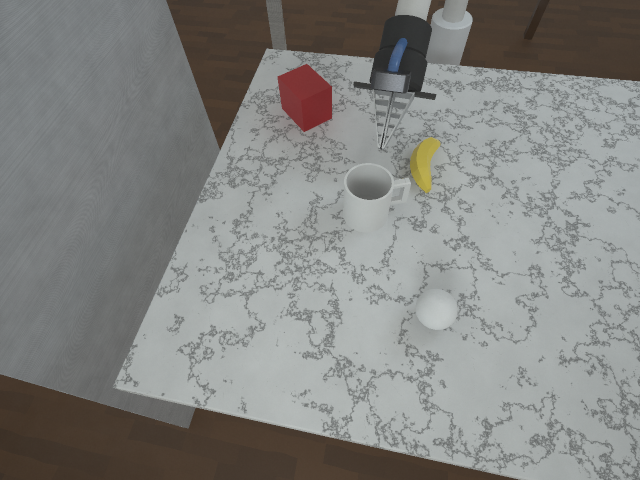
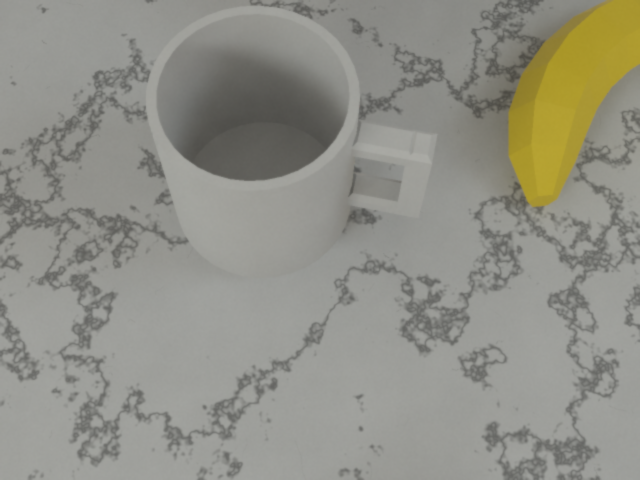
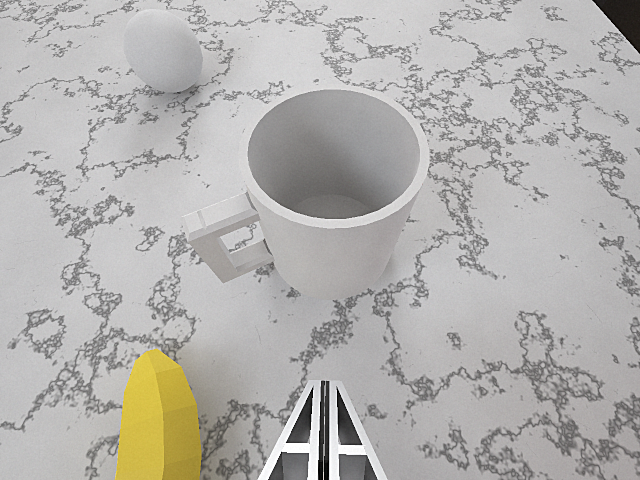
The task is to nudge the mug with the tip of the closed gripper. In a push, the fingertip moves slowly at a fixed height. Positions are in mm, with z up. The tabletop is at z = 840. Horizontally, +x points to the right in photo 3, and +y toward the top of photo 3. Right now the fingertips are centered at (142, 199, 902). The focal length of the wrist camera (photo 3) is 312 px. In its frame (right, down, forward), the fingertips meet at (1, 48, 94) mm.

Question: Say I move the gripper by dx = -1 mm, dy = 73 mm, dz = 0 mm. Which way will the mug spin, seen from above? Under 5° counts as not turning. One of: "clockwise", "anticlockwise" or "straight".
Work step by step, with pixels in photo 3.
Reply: The push goes from (324, 400) to (320, 200).
In photo 3, it goes mostly up.
The center of mass is at (320, 216). Projected to the push's height, it's at (319, 181).
The push's line passes through the center of mass.
Pushing up, through the center of mass, slides it with almost no turn.
Answer: straight
